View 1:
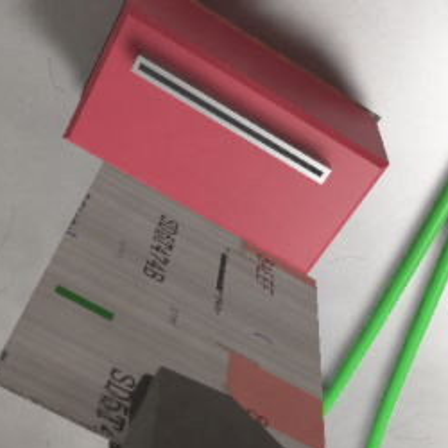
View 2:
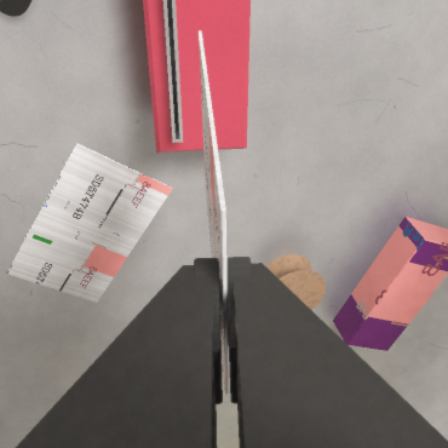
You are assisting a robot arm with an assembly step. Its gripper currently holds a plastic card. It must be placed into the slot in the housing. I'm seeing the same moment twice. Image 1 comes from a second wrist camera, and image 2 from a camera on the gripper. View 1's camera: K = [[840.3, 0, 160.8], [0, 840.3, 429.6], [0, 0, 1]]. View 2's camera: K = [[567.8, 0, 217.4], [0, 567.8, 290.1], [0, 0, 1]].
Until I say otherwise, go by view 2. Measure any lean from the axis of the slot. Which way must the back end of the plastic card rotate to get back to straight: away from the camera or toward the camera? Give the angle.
Toward the camera, 2.3°

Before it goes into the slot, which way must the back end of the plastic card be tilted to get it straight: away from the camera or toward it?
The back end must be tilted 2.3° toward the camera.

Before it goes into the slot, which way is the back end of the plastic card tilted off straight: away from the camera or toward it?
The back end is tilted 2.3° away from the camera.

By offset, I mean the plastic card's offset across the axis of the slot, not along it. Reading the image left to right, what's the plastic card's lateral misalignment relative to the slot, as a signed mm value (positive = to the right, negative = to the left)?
+8 mm

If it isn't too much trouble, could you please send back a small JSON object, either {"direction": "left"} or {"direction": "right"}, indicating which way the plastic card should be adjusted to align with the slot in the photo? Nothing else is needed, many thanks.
{"direction": "left"}
